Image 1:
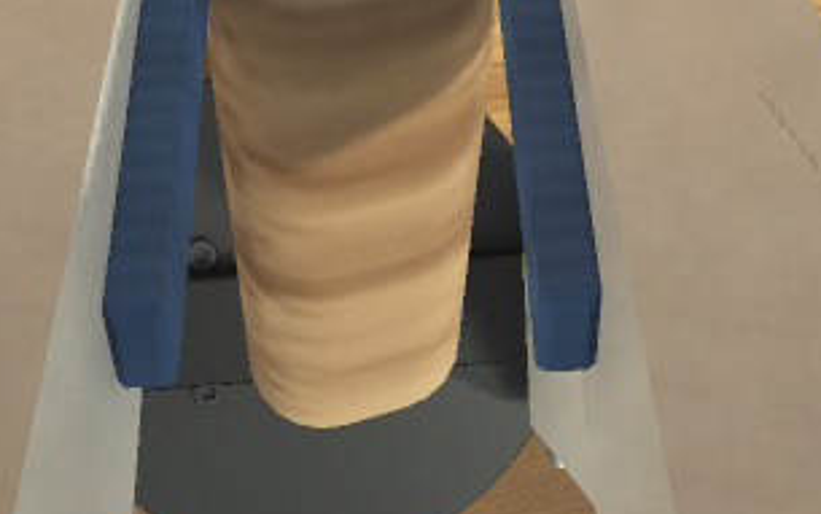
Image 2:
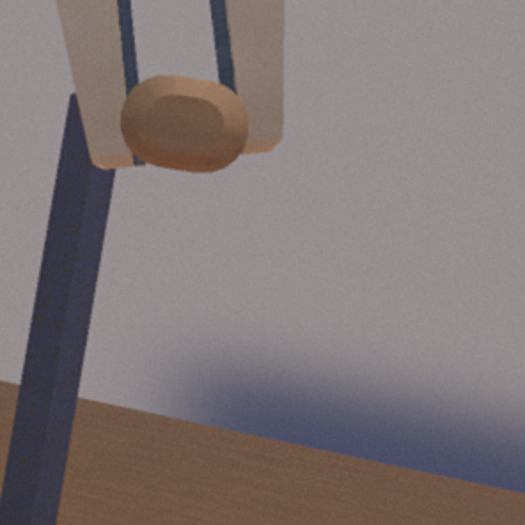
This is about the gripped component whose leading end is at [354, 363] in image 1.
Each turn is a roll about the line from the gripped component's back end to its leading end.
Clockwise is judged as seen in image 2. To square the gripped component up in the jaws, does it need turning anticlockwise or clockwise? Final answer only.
Anticlockwise

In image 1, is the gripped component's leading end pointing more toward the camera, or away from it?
Away
